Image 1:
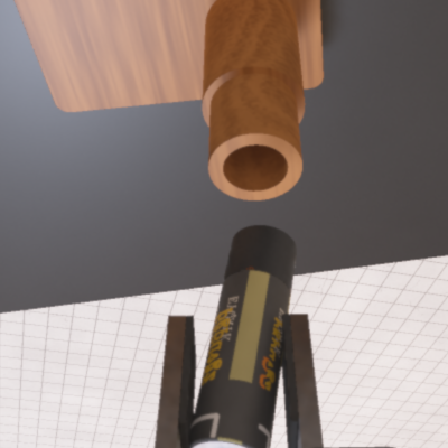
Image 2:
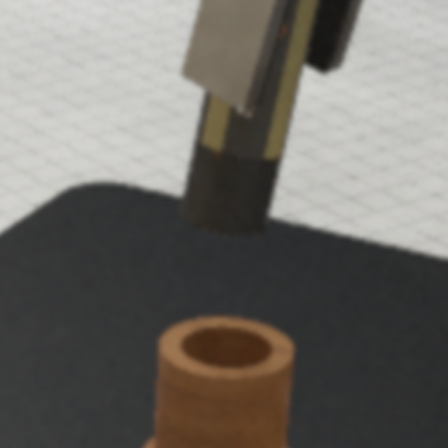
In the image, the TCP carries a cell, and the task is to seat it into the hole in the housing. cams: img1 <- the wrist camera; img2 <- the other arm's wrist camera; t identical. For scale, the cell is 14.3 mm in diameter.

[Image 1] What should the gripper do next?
Tilt the cell's back end 9 degrees right and 4 degrees farther from the camera, pivoting on its tip. Move the cell 0.1 cm left and 0.2 cm closer to the camera. Then push it straight in.
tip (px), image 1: [264, 246]
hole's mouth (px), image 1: [255, 168]
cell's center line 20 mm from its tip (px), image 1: [251, 320]
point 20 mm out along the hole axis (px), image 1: [257, 233]
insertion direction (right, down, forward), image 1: [-0.01, -0.76, 0.65]
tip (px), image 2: [222, 222]
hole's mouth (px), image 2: [226, 347]
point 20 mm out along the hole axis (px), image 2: [234, 235]
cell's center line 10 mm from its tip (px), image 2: [235, 162]
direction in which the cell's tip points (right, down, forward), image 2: [-0.15, 0.88, 0.45]
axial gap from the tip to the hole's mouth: 2.2 cm
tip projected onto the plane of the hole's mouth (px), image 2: [213, 346]
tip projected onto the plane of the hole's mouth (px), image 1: [261, 173]
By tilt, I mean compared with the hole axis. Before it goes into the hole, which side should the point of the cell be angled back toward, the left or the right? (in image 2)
It should be angled back toward the right.
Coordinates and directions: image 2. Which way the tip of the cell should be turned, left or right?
It should be turned to the right.
